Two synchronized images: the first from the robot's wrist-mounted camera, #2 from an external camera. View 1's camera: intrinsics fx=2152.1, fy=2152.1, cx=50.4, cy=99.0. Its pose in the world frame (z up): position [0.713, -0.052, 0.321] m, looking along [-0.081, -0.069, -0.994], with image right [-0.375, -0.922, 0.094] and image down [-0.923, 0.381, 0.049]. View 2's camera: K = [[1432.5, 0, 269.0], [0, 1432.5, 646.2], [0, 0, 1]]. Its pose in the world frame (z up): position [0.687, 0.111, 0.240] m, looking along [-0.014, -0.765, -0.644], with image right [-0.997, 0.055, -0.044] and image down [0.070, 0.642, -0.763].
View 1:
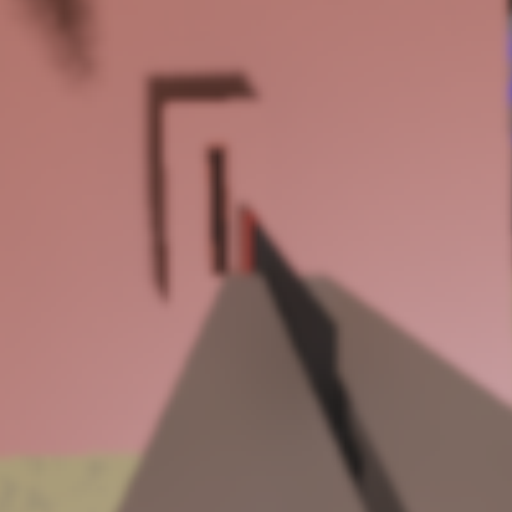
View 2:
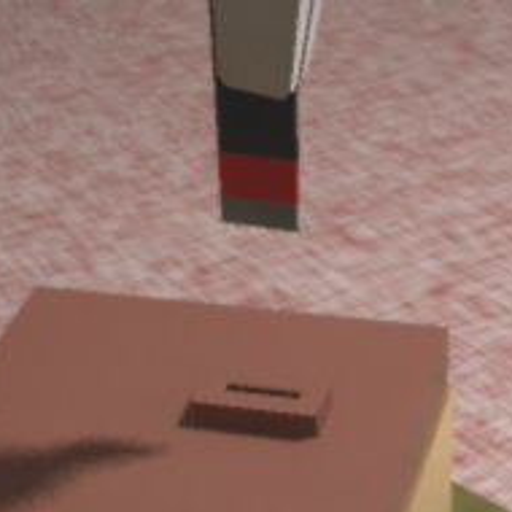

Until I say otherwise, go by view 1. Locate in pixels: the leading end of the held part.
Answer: (242, 273)
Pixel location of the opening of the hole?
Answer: (218, 209)
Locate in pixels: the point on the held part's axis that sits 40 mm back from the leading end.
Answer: (313, 391)
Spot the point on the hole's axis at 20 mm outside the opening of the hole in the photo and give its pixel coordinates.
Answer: (235, 235)
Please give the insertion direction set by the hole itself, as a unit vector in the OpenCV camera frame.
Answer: [0.01, -0.05, 1.00]
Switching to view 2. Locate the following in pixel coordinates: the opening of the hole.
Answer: (261, 390)
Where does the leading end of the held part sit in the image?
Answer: (260, 226)
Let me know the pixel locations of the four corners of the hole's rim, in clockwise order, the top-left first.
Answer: (226, 383), (300, 391), (297, 397), (223, 388)
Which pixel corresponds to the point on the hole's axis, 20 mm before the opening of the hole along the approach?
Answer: (250, 270)
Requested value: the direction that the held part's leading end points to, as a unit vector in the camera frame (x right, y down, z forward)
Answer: [0.03, 0.70, 0.71]
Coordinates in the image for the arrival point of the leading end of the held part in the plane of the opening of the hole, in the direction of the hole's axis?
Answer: (275, 392)
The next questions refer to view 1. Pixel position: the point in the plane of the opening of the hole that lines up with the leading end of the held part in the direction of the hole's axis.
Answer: (217, 232)
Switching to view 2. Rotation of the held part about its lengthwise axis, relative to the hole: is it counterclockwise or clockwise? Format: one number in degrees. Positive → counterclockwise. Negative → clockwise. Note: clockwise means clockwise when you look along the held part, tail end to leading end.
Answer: -2
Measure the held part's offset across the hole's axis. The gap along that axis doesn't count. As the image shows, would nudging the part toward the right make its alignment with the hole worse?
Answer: Yes
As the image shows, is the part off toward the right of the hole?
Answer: Yes
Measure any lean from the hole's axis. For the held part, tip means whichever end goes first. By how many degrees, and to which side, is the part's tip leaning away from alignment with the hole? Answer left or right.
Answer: 3 degrees, left
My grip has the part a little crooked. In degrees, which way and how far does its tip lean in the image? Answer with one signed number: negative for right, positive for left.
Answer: 3°
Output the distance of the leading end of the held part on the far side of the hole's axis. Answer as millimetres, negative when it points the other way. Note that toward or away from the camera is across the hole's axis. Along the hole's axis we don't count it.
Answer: -0.8
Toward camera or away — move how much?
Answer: 0.8 mm away from the camera.
